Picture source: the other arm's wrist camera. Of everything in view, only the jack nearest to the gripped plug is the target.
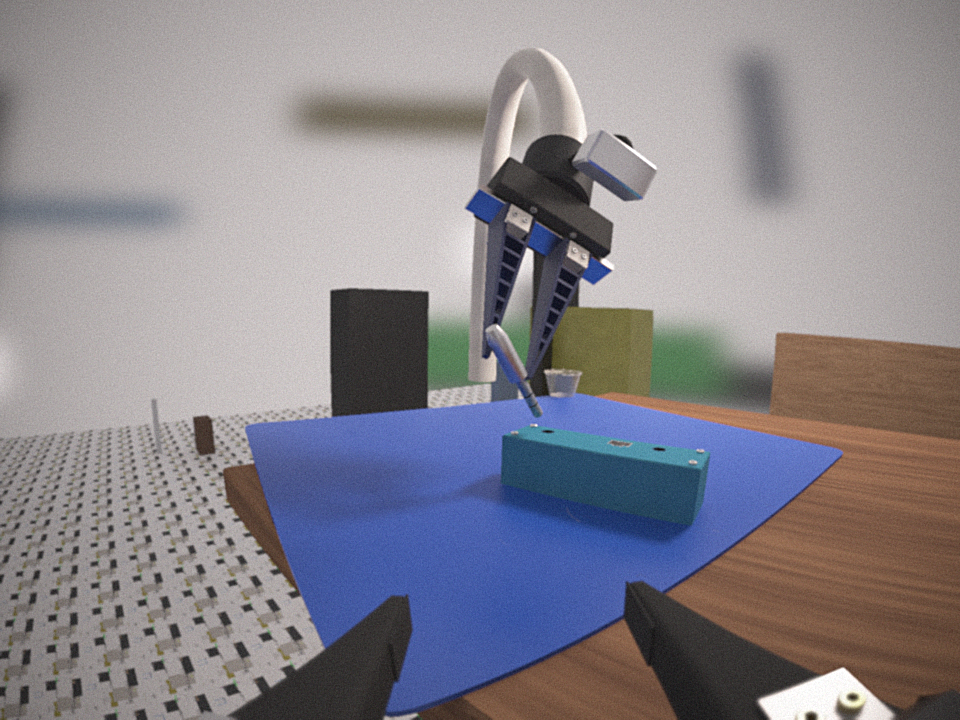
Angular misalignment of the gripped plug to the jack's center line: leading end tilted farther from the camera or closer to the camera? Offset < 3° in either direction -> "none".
farther

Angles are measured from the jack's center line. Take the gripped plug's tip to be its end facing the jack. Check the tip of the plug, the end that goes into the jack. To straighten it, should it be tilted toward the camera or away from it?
Toward the camera

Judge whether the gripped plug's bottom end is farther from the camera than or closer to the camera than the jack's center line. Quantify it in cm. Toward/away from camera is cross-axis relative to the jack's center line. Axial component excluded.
Hard to tell from this view: probably between 1.00 cm closer and 0.10 cm farther. I'd look again from closer, or from another side.

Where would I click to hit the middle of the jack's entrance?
(548, 431)

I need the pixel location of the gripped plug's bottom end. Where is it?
(539, 415)

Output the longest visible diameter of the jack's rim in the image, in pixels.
11

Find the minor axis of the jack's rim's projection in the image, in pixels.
3

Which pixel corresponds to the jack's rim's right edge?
(553, 431)

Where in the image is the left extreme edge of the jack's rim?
(542, 431)

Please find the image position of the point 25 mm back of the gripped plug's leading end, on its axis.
(521, 383)

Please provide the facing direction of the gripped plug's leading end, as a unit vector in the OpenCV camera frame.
[0.46, 0.80, 0.38]

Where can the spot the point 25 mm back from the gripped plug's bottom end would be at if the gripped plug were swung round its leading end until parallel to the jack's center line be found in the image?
(540, 375)

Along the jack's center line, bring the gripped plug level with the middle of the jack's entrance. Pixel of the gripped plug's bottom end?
(538, 433)
